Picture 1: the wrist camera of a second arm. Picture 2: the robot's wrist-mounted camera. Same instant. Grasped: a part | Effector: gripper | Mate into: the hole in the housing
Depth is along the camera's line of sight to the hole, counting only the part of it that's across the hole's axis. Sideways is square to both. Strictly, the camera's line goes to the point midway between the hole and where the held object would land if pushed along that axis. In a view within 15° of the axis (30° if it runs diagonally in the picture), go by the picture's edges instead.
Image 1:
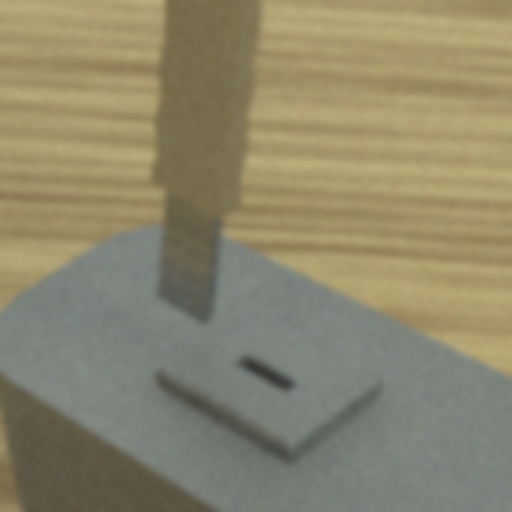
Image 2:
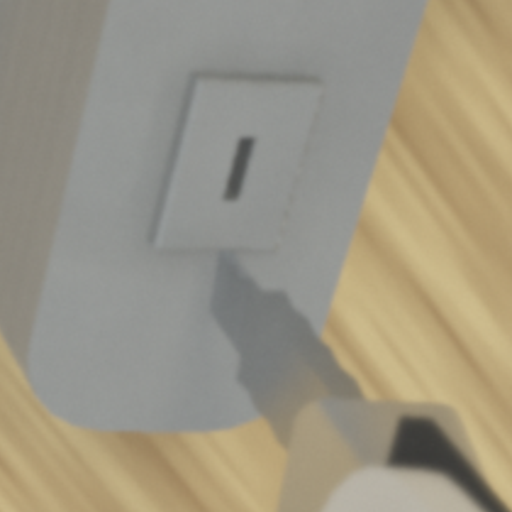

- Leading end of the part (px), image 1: [184, 307]
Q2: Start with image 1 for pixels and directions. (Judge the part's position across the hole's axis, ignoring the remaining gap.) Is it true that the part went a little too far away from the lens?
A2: Yes
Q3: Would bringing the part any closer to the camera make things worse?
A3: No
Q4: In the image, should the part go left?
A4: No
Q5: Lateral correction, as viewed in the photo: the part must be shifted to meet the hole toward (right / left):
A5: Right
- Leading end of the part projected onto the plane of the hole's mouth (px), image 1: [187, 328]
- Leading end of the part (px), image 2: [220, 281]
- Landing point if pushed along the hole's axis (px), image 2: [210, 269]
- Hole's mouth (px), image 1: [265, 372]
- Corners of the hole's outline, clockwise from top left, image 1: [234, 362], [245, 354], [297, 382], [285, 390]
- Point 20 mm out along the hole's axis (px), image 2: [330, 270]
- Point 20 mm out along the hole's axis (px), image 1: [248, 197]
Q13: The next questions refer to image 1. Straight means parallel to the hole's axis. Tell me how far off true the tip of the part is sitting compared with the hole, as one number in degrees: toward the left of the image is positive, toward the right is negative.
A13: 10°
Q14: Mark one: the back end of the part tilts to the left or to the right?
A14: right
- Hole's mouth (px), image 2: [239, 169]
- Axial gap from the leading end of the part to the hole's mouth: 3 mm
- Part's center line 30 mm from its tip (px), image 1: [210, 33]
